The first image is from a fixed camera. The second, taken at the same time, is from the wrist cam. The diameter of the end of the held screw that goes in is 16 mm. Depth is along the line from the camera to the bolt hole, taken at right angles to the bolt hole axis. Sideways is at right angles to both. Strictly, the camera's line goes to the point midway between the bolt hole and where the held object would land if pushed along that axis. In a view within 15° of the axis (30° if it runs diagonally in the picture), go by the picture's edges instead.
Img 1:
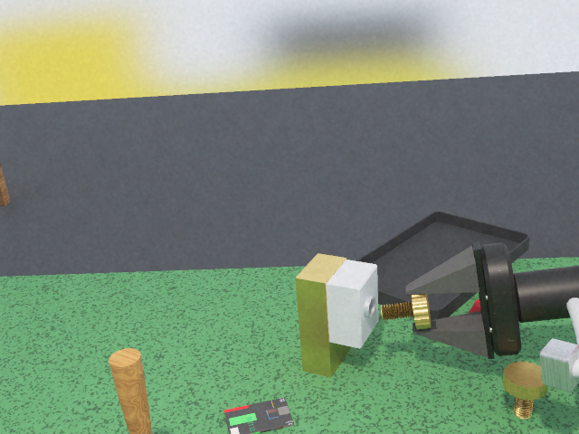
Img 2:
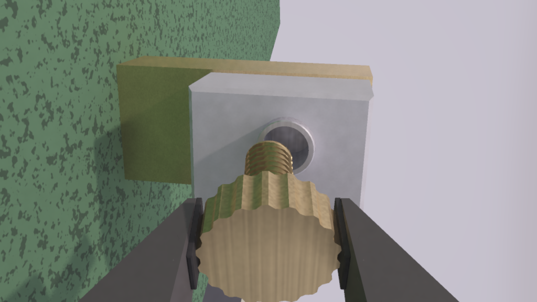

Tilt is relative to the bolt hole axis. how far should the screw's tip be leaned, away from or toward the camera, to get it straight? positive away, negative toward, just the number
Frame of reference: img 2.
+14°
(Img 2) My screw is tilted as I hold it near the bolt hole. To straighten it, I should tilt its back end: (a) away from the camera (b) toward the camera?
b
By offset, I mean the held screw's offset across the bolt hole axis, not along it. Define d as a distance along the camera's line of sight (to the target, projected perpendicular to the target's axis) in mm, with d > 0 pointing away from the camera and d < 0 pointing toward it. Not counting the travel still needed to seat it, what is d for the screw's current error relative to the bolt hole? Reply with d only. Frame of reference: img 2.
2.0
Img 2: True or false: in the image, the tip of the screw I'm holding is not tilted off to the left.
False
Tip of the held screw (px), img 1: (381, 312)
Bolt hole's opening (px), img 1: (372, 307)
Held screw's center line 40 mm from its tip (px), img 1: (423, 308)
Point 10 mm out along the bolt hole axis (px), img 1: (382, 309)
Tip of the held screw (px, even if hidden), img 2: (268, 158)
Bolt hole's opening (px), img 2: (285, 149)
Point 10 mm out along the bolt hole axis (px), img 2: (281, 158)
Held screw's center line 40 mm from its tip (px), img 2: (268, 247)
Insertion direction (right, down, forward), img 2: [0.15, -0.31, 0.94]
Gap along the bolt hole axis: 9.7 mm
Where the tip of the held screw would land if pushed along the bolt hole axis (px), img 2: (272, 149)
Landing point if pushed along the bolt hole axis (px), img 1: (372, 310)
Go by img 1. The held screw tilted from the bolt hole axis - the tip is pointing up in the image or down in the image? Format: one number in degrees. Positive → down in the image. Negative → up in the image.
+17
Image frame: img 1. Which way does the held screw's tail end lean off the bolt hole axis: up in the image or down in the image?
Up
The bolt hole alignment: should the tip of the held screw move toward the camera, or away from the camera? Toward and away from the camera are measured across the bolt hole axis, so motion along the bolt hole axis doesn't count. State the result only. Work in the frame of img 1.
Toward
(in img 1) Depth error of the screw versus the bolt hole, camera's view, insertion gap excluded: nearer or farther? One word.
farther
